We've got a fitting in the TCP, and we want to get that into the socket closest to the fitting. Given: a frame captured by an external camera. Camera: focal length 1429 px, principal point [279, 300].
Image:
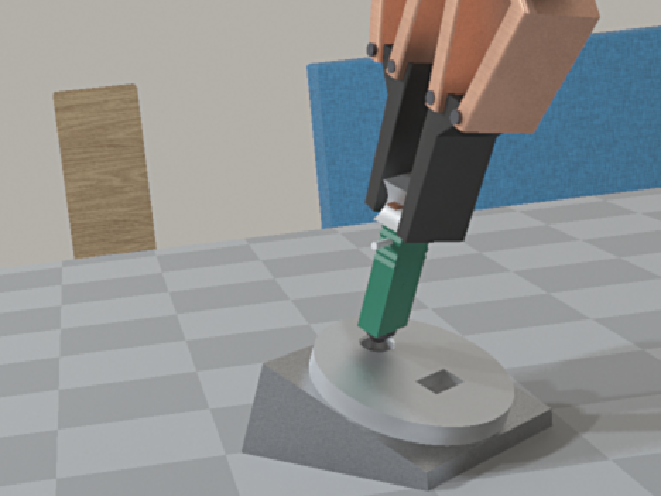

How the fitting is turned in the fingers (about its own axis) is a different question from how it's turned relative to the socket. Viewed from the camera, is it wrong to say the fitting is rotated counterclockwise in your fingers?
No
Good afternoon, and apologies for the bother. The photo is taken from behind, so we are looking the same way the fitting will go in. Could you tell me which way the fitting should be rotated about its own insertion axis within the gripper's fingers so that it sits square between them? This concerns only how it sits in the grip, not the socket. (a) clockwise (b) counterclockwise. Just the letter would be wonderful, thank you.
a
